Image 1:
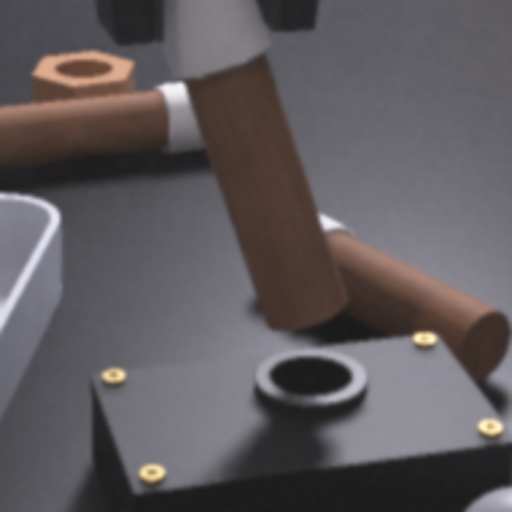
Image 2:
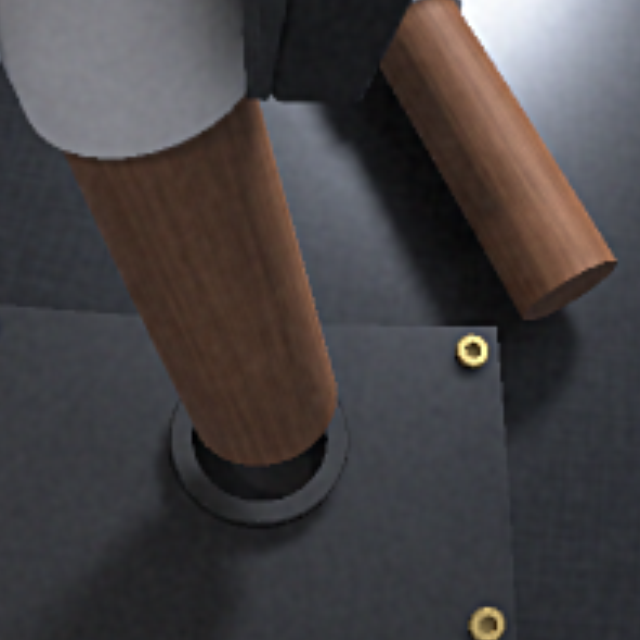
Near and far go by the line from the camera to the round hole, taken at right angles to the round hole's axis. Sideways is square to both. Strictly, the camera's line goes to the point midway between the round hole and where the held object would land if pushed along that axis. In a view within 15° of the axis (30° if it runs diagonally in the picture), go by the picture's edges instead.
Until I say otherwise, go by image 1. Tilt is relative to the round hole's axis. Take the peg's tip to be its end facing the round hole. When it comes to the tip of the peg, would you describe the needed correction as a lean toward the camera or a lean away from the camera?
Away

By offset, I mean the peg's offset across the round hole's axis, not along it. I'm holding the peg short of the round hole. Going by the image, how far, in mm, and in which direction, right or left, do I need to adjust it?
1.5 mm, right

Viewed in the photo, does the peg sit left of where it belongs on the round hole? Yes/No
Yes

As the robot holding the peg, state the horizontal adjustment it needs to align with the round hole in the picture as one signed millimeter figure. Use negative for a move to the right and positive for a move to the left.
-1.5 mm

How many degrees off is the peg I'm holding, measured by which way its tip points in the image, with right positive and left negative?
19.4°
